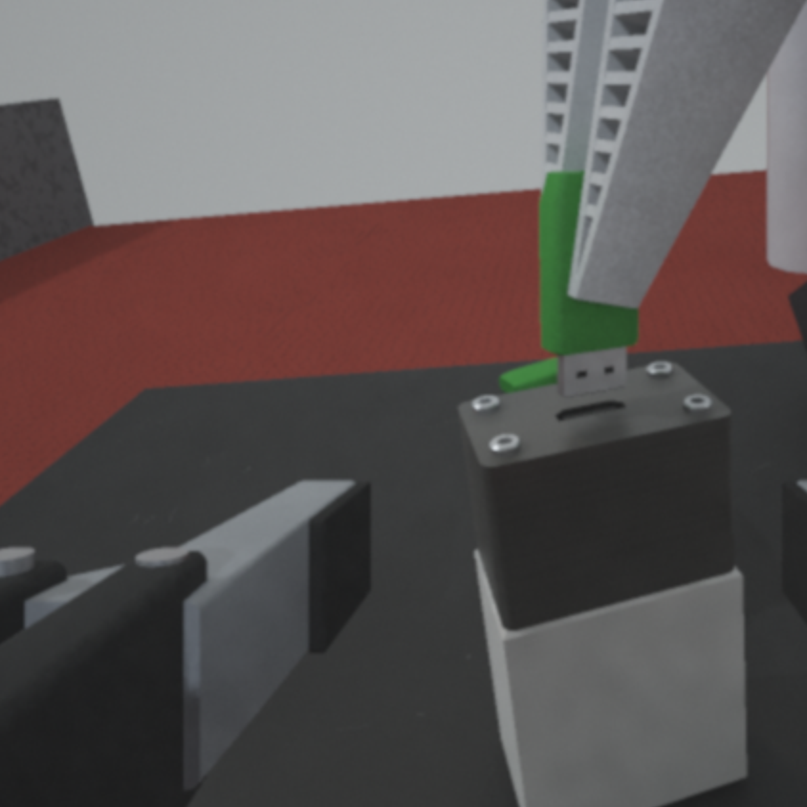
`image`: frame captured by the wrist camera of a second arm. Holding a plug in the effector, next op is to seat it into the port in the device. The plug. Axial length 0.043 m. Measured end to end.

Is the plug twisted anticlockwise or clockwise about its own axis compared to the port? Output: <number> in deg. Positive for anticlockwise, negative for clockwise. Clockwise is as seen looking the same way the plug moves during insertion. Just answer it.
11
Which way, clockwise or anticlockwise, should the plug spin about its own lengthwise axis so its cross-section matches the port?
Clockwise
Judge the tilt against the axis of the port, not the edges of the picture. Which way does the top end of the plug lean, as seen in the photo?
Right
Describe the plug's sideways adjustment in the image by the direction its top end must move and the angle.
Left, 5°
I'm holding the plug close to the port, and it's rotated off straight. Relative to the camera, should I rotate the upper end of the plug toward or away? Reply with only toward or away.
toward
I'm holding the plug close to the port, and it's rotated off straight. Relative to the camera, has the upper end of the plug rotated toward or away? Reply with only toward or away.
away
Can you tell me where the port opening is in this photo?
[589, 409]
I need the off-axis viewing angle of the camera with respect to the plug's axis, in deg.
72
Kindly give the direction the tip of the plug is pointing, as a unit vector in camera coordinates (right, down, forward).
[0.00, 0.98, 0.22]
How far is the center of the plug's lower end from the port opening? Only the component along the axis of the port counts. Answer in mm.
4.6 mm
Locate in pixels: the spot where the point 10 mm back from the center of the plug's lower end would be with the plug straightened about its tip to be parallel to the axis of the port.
[586, 343]
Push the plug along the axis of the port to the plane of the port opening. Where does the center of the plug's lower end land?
[591, 410]
